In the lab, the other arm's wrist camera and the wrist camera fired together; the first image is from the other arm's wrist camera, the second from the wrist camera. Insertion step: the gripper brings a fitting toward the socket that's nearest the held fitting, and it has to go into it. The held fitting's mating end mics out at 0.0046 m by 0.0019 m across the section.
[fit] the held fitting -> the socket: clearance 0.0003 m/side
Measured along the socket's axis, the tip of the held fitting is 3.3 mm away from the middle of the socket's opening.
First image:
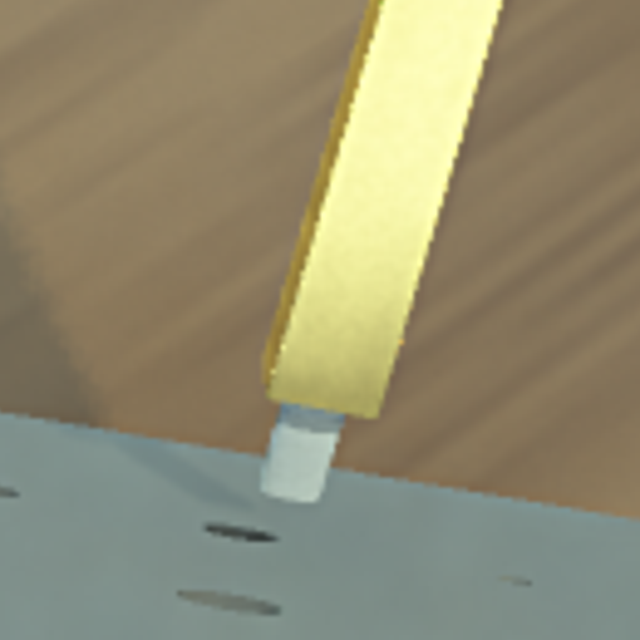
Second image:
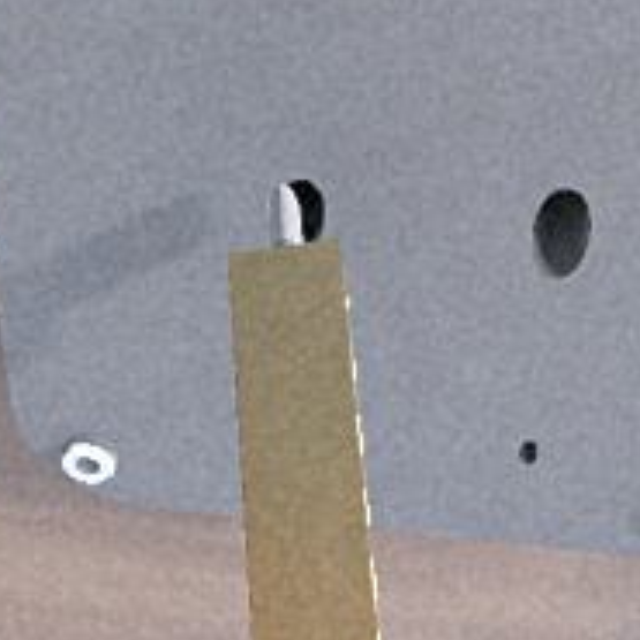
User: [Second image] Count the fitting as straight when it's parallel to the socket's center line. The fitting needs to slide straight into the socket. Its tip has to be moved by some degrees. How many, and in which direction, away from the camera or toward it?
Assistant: 6 degrees, toward the camera.

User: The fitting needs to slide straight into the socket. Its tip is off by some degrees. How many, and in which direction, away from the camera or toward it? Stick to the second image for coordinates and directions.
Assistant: 6 degrees, away from the camera.

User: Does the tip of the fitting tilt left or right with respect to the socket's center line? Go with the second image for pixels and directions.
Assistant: Left

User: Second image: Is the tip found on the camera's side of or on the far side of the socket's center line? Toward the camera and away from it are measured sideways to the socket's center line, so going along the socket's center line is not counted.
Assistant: Camera's side

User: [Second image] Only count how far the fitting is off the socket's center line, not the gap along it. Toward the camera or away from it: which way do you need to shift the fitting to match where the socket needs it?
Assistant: Away

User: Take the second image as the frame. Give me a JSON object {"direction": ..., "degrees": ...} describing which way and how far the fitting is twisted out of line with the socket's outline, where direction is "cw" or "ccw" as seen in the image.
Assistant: {"direction": "ccw", "degrees": 7}

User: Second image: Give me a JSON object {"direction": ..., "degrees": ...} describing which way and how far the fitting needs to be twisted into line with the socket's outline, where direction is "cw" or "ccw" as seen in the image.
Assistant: {"direction": "cw", "degrees": 7}
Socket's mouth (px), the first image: (240, 533)
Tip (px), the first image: (288, 493)
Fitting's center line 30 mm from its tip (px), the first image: (405, 96)
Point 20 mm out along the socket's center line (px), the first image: (294, 258)
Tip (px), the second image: (284, 213)
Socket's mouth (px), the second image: (302, 214)
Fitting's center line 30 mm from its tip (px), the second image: (312, 568)
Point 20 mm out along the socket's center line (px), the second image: (255, 445)
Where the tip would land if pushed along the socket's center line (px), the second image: (291, 178)
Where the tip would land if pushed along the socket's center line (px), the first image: (279, 537)
